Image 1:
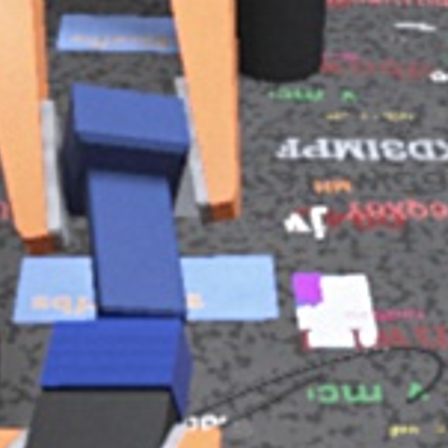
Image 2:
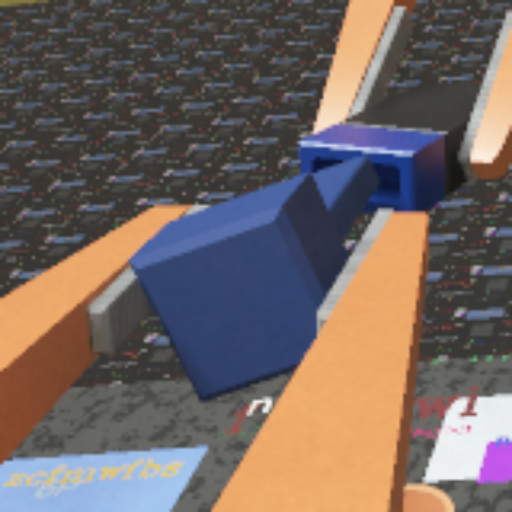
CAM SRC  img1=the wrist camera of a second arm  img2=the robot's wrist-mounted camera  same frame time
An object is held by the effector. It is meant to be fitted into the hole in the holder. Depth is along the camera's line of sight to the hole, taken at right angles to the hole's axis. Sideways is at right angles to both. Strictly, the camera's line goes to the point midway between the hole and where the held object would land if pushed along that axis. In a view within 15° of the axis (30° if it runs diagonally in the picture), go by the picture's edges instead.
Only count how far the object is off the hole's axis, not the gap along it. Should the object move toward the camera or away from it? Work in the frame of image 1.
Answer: away
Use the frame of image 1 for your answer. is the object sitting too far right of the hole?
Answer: yes
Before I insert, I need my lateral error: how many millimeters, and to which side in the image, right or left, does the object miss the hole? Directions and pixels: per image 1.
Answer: 1.7 mm, right
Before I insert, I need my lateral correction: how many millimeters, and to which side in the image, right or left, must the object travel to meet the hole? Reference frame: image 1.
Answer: 1.7 mm, left
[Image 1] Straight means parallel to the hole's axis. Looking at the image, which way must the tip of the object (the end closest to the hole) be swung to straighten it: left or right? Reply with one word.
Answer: left
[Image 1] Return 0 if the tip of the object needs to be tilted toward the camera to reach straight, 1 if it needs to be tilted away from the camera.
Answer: 1
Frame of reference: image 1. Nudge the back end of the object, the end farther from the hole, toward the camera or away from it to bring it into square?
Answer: Toward the camera
